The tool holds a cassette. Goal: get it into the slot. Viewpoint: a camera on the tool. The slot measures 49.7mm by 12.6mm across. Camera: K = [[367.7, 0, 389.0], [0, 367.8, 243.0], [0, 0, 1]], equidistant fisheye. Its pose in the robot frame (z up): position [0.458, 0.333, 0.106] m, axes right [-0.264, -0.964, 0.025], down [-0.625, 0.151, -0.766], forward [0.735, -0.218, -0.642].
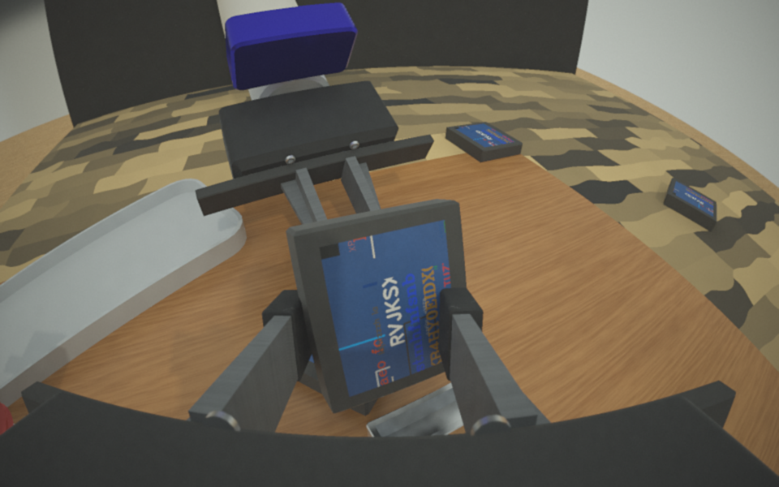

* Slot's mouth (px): (446, 408)
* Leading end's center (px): (399, 381)
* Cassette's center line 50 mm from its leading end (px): (377, 229)
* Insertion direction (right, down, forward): [0.04, 0.83, 0.55]
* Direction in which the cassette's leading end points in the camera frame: [0.13, 0.97, 0.21]
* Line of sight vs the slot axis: 31°

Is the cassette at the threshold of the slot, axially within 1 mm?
No
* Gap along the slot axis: 15.1 mm
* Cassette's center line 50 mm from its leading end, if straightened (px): (395, 255)
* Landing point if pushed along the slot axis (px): (399, 404)

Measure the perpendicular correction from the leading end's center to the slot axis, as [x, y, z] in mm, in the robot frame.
[-6.6, -15.0, 1.3]

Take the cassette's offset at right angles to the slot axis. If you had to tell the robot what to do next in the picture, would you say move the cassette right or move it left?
I'd say move it right.

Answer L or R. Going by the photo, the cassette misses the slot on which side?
L

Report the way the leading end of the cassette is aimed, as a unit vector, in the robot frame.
[-0.48, -0.03, -0.88]

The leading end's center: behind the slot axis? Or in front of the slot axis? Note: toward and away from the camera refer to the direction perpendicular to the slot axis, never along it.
Behind

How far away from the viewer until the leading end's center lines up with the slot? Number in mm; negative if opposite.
-0.6

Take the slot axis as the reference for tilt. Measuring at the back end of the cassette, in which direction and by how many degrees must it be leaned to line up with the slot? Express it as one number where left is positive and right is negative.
-8°

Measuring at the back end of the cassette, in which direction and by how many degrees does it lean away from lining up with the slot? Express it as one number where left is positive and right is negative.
+8°

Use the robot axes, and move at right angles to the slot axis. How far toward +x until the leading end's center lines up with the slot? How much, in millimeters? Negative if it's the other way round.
-6.6

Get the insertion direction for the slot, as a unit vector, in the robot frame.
[-0.12, -0.03, -0.99]

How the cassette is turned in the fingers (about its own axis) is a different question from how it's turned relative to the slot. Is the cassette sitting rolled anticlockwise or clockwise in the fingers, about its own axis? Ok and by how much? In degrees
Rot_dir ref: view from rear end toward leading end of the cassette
Anticlockwise, 25°

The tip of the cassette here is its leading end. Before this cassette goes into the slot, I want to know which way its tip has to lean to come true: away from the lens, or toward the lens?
Away from the lens

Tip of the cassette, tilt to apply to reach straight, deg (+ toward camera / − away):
-20°
